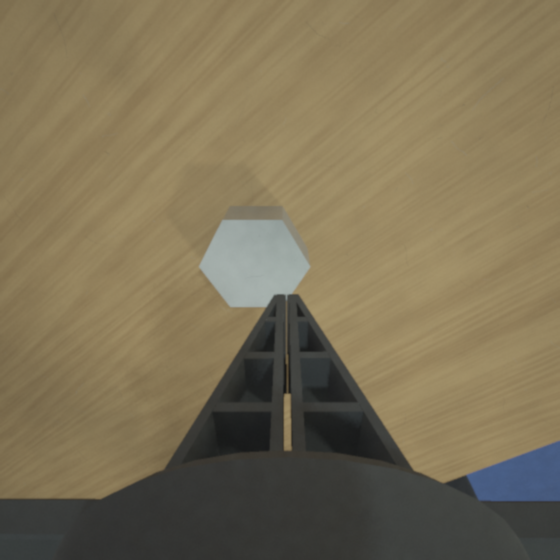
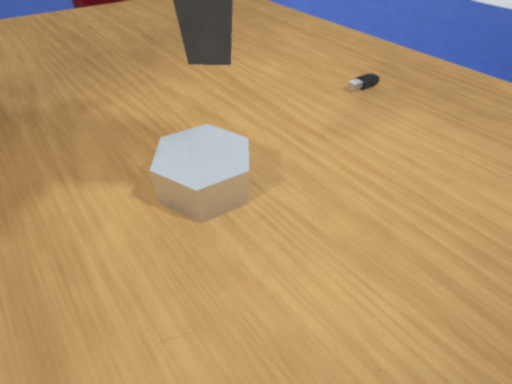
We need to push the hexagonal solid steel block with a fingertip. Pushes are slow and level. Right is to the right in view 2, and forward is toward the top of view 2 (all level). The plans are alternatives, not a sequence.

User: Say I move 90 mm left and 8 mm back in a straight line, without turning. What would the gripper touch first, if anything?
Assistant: Nothing

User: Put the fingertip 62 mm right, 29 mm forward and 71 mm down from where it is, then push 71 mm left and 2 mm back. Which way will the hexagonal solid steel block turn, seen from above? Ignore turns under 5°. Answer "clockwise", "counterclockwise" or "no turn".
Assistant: counterclockwise

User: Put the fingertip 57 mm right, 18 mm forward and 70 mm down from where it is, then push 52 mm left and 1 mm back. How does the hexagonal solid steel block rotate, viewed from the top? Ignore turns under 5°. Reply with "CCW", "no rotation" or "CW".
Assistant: no rotation

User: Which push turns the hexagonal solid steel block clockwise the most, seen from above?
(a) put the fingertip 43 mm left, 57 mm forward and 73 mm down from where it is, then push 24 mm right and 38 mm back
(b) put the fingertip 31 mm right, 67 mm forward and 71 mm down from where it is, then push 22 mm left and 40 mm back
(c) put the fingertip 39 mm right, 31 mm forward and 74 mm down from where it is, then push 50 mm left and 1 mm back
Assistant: (b)

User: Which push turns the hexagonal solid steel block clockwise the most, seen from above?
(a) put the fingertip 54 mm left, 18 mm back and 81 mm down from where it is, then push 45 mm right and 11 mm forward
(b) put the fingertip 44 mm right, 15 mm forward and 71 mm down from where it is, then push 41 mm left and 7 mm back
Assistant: (b)

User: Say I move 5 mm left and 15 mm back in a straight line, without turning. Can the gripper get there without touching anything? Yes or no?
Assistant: Yes

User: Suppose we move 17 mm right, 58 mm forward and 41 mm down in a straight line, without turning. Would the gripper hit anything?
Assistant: No.
